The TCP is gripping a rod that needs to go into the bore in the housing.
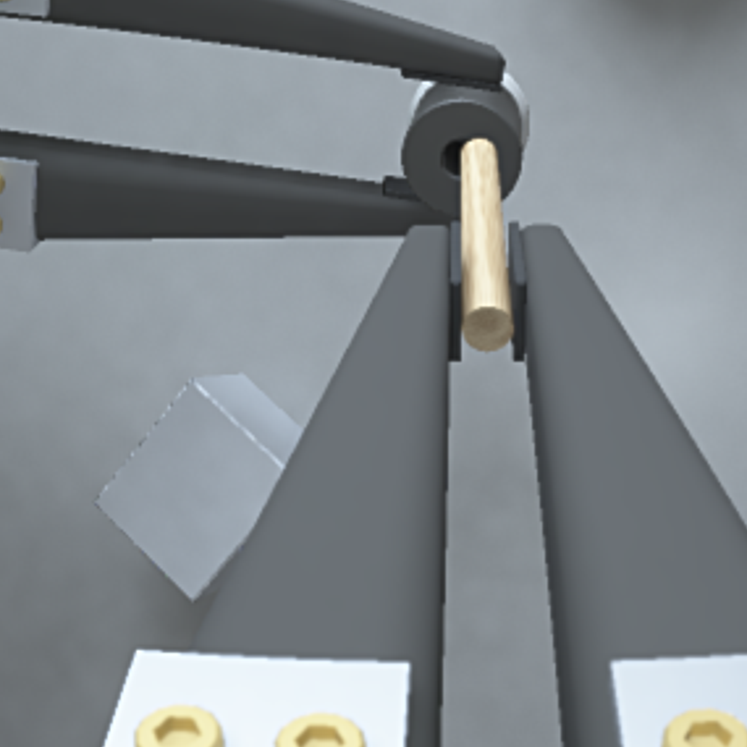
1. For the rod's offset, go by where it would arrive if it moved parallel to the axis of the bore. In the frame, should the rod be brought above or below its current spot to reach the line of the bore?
Below

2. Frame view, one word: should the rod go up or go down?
down

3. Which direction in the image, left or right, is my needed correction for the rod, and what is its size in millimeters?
Left, 3.1 mm

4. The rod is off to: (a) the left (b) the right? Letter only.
b

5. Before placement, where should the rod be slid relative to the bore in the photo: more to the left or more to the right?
It should be slid more to the left.

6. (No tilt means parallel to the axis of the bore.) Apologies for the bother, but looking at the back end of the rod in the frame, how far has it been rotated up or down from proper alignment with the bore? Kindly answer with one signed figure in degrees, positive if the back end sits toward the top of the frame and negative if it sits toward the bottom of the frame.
-5°

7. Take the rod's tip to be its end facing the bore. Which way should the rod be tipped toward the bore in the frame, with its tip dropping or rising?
dropping

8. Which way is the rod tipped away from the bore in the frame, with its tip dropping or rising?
rising

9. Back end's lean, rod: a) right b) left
a
